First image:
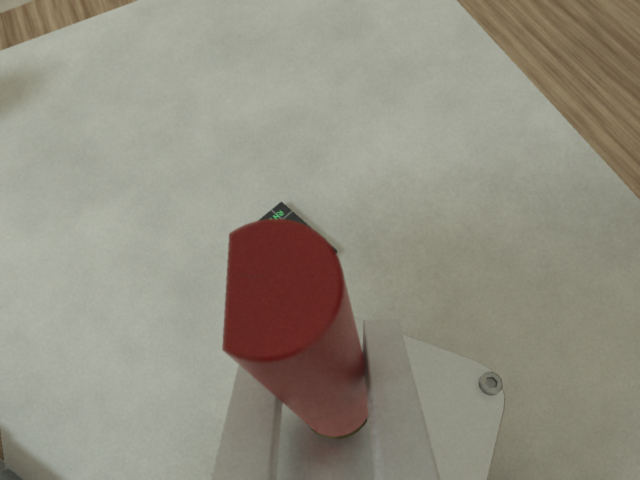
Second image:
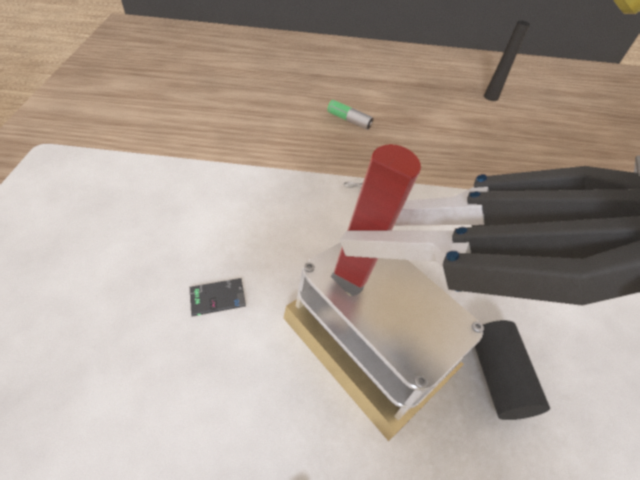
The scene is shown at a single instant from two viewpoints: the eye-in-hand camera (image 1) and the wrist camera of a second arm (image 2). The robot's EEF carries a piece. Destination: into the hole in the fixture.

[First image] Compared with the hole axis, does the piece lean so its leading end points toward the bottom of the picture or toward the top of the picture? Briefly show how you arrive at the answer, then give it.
Leading end at [334, 397]
50 mm back along its center line: [308, 352]
If it were straight, that would be at [337, 337]
The difference has a component of 14.6 px toward the bottom of the picture
At about 5.1 px/mm, that's 14.6 / 5.1 = 2.9 mm
Its back end leans asin(2.9 / 50) = 3° that way, so its leading end points toward the top of the picture
Answer: Up
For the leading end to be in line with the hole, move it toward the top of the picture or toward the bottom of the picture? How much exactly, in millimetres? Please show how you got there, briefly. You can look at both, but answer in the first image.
Leading end at [334, 397], hole at [335, 400]
Gap along the axis ≈ 8.0 mm
Pushed straight in, it lands at [334, 403]
Its miss has a component of 3.0 px toward the bottom of the picture
Scale that way ≈ 3.62 px/mm
Offset = 3.0 / 3.62 = 0.8 mm
Answer: Up, 0.8 mm
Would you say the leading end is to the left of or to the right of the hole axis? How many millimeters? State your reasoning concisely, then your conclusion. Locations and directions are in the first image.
Leading end at [334, 397], hole at [335, 400]
Gap along the axis ≈ 8.0 mm
Pushed straight in, it lands at [334, 403]
Its miss has a component of 1.0 px to the left
Scale that way ≈ 3.57 px/mm
Offset = 1.0 / 3.57 = 0.3 mm
Answer: Left, 0.3 mm
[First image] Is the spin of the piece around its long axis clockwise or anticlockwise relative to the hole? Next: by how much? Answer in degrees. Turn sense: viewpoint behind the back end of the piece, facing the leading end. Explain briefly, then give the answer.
Across its leading end, its midline runs from [307, 398] to [362, 396]
Matched to the hole, that would run from [309, 388] to [360, 407]
So it's rolled about 22° anticlockwise
Answer: Anticlockwise, 22°
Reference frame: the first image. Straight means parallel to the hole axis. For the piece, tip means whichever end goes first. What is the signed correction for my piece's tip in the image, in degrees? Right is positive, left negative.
-6°
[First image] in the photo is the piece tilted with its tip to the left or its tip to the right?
right
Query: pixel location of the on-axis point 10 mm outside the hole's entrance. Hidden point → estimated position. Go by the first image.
[335, 392]
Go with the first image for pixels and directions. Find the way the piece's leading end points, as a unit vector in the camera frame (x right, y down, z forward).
[0.12, 0.42, 0.90]
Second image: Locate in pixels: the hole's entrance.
[347, 281]
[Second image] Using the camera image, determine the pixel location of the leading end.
[351, 273]
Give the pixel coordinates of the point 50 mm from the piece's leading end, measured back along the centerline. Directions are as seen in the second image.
[373, 219]
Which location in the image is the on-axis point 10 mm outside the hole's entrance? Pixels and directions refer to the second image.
[350, 270]
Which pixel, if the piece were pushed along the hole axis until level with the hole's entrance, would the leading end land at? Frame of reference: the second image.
[348, 282]
